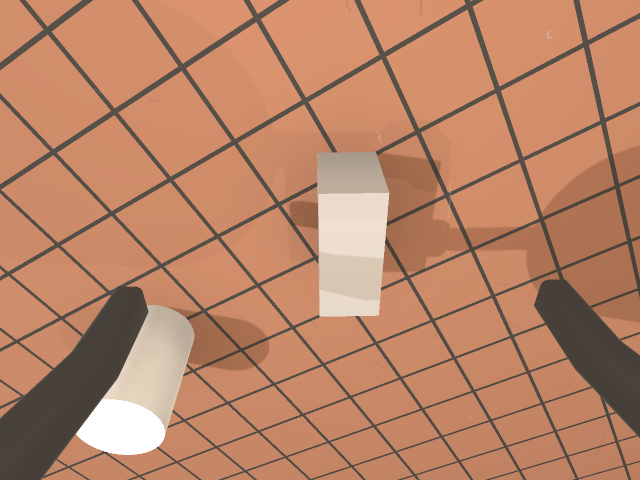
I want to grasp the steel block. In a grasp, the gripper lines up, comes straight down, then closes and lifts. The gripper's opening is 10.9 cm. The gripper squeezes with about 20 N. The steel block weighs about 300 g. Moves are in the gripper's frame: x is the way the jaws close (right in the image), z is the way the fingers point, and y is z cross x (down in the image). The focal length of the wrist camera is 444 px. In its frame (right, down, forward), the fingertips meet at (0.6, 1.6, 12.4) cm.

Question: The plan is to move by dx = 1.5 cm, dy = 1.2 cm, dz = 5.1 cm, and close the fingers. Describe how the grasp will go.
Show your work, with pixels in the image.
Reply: Open fingertips: (231, 238) and (510, 234)
Their height above the table: 1.2 cm
Way in: clear.
The fingers overlap it by 2.2 cm from their tips.
Width at the pads: 2.1 cm
Once gripped, the pads press on it head-on.
Weight: about 300 g
Center of mass: (347, 234), 0.4 cm horizontally from the middle of where it's gripped
The pads can hold that.
Answer: It's held firmly, and lifts cleanly.

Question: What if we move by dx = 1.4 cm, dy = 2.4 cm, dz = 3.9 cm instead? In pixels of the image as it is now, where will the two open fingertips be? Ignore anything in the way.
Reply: (227, 282) and (512, 277)

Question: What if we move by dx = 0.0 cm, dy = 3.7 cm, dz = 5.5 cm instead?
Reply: (204, 283) and (460, 279)

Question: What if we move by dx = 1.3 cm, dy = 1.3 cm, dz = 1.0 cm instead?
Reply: (206, 311) and (553, 305)

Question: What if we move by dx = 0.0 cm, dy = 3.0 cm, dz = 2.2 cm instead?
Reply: (183, 325) and (489, 320)
